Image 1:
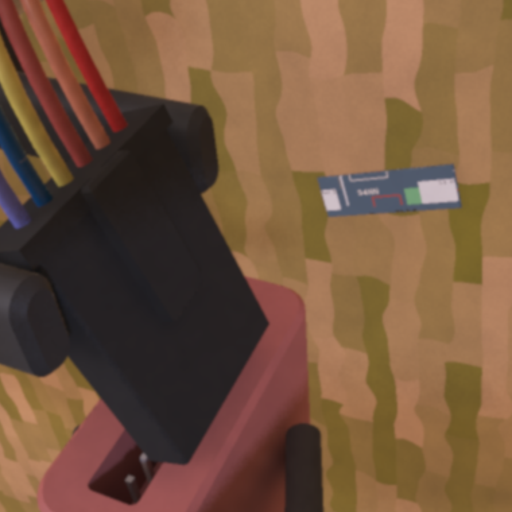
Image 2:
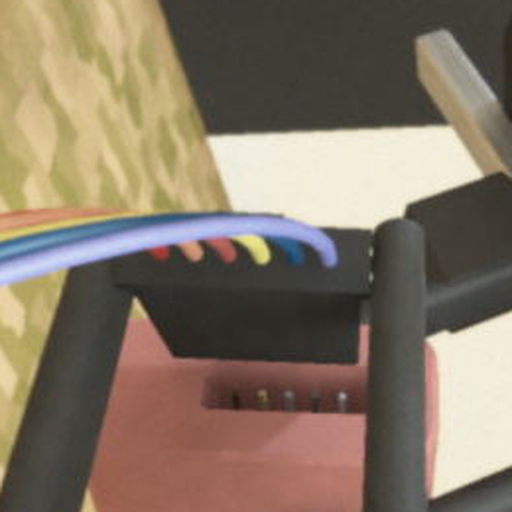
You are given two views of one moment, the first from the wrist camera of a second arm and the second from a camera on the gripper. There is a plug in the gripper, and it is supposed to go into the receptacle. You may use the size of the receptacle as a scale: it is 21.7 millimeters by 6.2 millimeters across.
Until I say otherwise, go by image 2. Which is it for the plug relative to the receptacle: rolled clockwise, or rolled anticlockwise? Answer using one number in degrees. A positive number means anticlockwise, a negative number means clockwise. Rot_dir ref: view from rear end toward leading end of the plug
0

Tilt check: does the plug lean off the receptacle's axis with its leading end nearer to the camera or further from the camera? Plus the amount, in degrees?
Further, 20°

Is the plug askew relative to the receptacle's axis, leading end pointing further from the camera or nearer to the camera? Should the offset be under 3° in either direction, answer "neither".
Further

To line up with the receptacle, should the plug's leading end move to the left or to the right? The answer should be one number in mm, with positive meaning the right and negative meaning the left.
3

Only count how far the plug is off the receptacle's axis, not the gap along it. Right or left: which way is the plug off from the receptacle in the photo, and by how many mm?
Left, 3 mm

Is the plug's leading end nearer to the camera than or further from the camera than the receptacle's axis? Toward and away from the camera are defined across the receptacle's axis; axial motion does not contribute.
Further

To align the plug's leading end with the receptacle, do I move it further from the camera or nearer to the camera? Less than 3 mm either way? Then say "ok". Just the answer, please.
Nearer

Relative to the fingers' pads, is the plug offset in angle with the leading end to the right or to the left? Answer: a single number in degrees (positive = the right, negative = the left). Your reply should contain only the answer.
-2

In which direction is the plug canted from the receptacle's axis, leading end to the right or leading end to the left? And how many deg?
Right, 2°

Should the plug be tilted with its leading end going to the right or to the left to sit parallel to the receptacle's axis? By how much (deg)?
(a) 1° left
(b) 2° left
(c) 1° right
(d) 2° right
b

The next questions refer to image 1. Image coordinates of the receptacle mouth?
(162, 417)

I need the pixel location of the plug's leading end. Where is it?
(214, 388)

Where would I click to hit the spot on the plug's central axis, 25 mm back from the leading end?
(97, 206)

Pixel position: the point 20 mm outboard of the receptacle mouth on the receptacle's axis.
(125, 289)

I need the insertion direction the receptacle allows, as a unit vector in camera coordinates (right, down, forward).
[0.04, 0.70, 0.71]

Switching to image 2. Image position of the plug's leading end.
(267, 337)

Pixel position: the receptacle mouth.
(301, 387)

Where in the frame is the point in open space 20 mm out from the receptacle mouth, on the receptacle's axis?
(296, 274)

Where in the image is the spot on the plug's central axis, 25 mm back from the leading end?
(248, 268)

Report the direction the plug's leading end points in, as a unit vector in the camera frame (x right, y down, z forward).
[-0.02, 0.49, 0.87]

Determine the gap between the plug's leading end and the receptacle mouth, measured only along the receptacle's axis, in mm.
2 mm

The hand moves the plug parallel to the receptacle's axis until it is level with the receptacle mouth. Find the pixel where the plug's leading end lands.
(268, 349)

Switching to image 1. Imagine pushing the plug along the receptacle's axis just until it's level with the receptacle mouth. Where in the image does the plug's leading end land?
(216, 400)

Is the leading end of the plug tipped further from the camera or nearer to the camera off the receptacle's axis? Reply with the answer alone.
Nearer

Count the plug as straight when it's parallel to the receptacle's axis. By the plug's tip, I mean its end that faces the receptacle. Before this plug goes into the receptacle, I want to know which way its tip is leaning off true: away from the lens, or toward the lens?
Toward the lens
